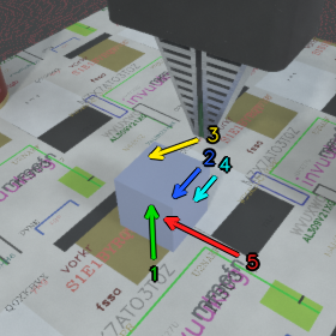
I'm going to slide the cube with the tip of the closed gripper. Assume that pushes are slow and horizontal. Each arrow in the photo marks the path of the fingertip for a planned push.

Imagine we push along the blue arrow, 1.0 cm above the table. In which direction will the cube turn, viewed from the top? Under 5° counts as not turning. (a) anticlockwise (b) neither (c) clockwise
b
